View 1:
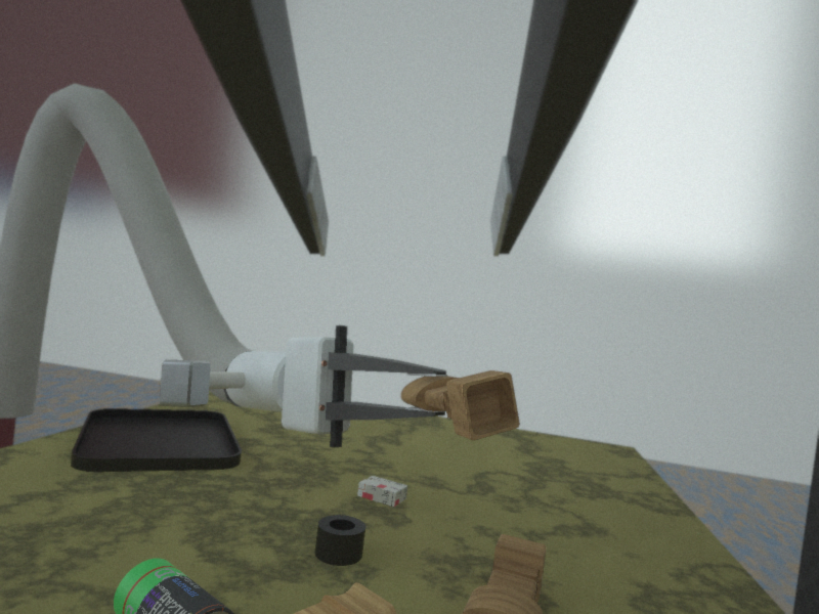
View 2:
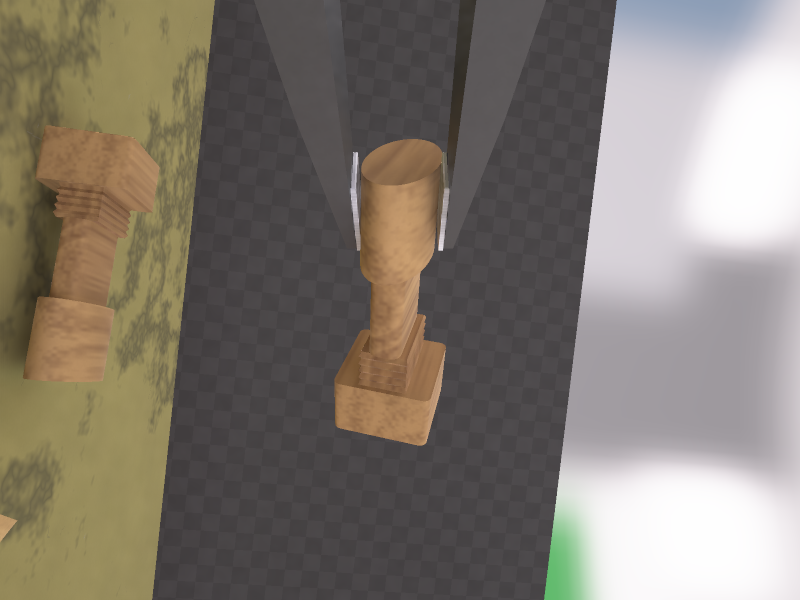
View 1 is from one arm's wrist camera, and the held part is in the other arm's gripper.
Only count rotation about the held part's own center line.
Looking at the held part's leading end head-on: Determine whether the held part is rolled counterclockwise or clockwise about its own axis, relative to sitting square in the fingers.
Counterclockwise
